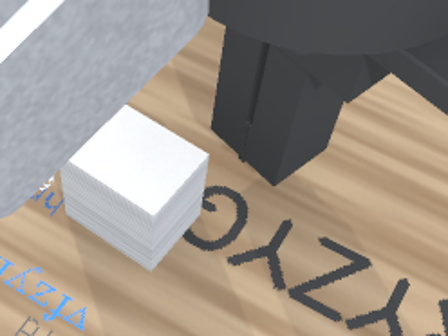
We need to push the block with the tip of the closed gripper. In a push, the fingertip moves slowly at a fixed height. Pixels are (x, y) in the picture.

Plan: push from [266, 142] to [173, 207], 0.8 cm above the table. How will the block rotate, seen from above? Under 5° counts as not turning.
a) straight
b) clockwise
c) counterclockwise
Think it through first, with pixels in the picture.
In the picture, it goes mostly left.
The center of mass is at [133, 185]. Projected to the push's height, it's at [133, 196].
The push's line passes below the center of mass.
Pushing left, below the center of mass, turns it clockwise.
Answer: b
